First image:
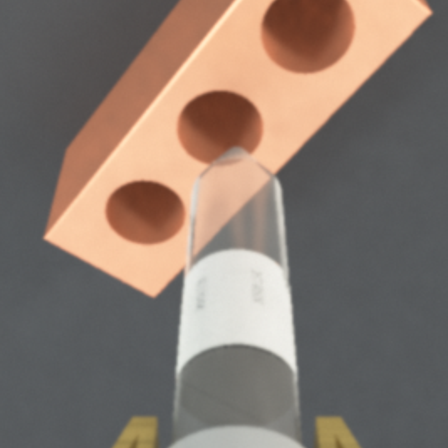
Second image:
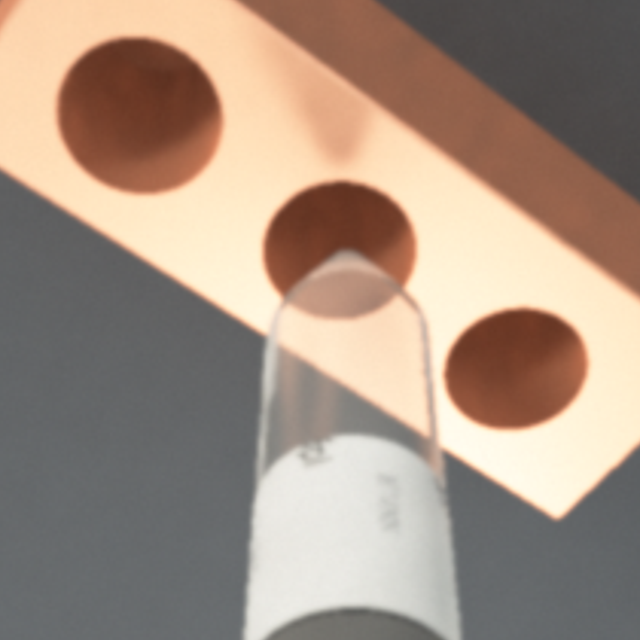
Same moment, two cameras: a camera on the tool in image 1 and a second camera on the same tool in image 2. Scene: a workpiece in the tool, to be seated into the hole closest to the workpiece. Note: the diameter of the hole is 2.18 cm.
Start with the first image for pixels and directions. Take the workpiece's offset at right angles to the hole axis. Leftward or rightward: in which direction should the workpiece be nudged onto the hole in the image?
Leftward

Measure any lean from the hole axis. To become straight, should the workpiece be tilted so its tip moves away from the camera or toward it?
It should be tilted so its tip moves toward the camera.

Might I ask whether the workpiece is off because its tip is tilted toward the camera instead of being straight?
No

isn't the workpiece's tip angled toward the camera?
no

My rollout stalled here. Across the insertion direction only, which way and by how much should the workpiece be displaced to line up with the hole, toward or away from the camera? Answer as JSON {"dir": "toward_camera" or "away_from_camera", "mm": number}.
{"dir": "toward_camera", "mm": 1}

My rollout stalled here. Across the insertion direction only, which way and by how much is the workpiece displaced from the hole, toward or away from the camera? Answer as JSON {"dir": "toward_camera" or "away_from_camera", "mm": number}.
{"dir": "away_from_camera", "mm": 1}

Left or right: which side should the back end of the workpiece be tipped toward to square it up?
Right

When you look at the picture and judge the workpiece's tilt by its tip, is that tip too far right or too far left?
The tip is too far right.
